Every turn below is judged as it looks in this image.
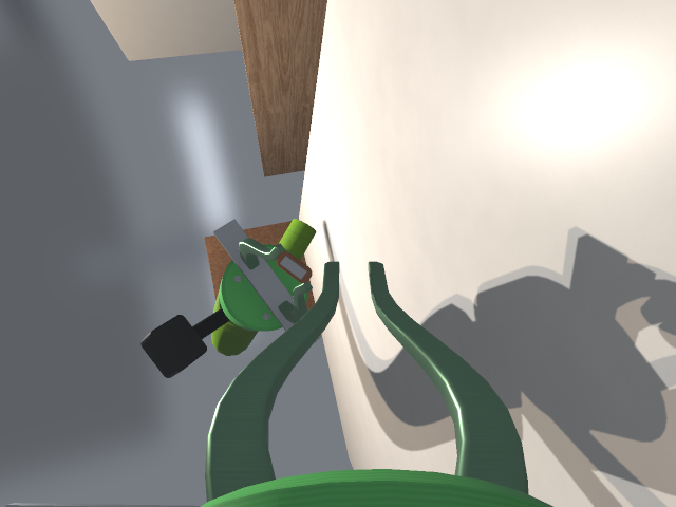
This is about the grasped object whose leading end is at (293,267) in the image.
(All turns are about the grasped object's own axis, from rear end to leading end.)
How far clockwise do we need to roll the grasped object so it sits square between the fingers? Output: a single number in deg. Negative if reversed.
17.0
